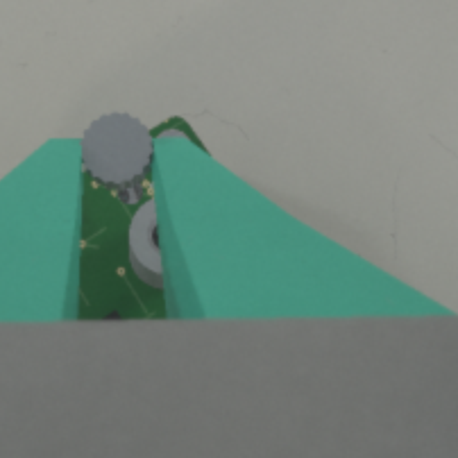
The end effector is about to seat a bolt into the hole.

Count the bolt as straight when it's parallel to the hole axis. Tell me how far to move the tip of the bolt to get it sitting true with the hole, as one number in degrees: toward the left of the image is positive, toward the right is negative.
5°
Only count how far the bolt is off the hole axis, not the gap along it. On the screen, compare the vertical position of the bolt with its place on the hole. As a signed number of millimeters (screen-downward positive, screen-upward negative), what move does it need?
+4.5 mm
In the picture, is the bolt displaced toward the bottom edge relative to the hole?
No
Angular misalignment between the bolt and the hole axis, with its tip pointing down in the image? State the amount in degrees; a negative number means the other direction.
0
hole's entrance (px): [167, 234]
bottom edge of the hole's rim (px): [168, 250]
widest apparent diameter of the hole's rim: 32 px
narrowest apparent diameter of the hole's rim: 31 px
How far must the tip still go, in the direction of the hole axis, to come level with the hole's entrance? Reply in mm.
Hard to tell when looking along the axis: about 5 to 20 mm. A side view would settle it.
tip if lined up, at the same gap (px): [170, 222]
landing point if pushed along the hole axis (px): [129, 206]
